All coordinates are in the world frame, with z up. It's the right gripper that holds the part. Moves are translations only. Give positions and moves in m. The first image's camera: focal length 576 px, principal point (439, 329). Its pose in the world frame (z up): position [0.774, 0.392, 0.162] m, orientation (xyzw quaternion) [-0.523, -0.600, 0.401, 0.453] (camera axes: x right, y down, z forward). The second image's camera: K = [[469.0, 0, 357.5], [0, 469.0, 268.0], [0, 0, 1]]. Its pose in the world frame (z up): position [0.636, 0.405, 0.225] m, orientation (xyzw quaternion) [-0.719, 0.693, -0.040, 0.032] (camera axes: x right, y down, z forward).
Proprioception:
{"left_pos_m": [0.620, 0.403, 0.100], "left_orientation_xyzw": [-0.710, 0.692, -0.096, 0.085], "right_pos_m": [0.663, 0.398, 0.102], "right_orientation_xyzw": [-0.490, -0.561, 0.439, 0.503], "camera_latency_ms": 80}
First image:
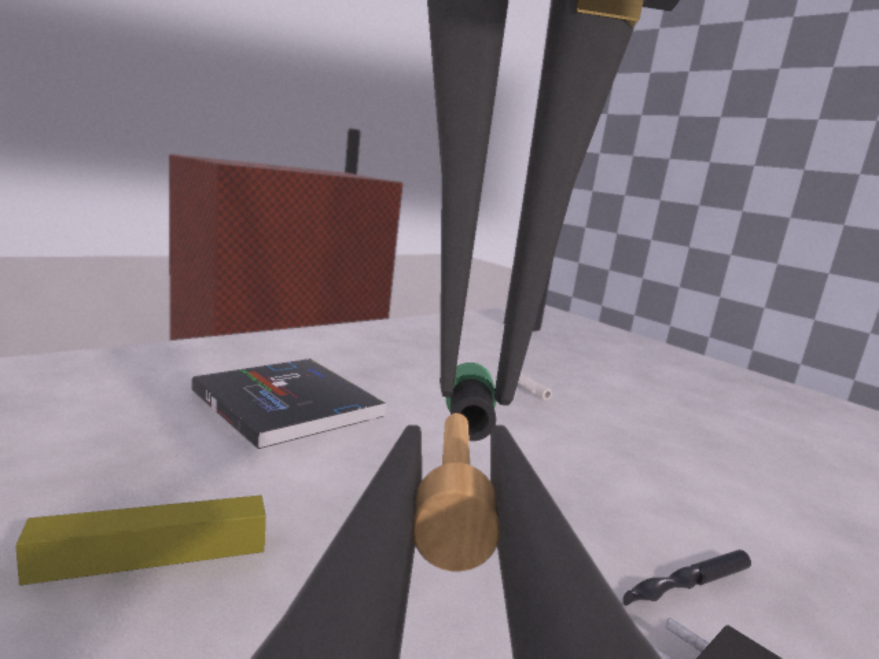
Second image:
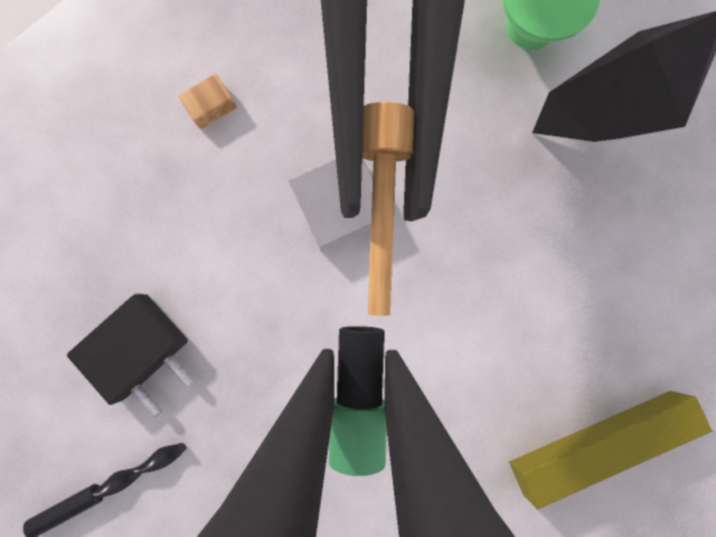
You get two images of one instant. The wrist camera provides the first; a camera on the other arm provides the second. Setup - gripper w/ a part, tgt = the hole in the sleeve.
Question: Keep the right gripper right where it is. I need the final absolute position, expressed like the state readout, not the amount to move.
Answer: [0.663, 0.398, 0.102]

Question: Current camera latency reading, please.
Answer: 80 ms
